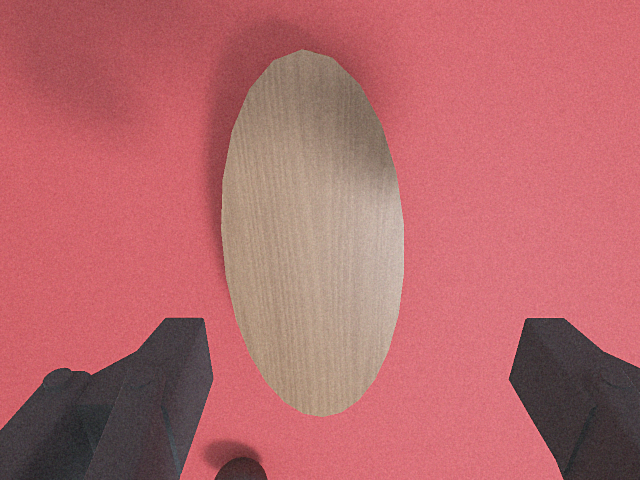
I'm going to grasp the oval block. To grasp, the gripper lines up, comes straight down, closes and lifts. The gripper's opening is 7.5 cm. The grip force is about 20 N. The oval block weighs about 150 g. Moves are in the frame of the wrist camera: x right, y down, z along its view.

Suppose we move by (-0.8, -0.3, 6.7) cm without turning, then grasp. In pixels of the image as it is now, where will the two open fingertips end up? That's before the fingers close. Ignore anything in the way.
(236, 296) and (417, 296)

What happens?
The fingers miss it, and close on air.

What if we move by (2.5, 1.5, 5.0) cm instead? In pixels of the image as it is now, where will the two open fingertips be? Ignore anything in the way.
(314, 353) and (516, 354)

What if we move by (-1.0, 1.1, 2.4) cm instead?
(199, 363) and (446, 363)

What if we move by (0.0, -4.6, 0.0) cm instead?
(209, 163) and (516, 163)
